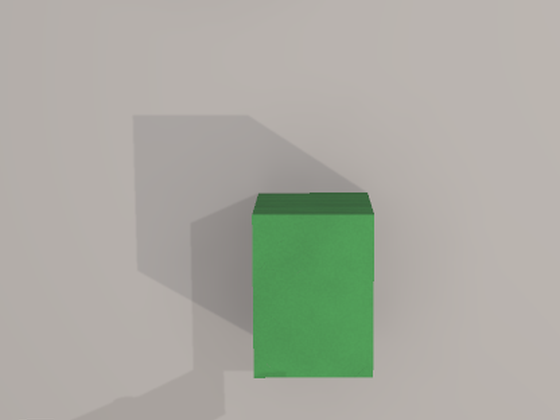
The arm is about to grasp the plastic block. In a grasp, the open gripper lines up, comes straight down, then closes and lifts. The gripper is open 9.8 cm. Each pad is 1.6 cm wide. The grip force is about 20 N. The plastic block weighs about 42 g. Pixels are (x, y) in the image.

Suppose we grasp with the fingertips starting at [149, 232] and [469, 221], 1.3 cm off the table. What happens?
It's held firmly, and lifts cleanly.
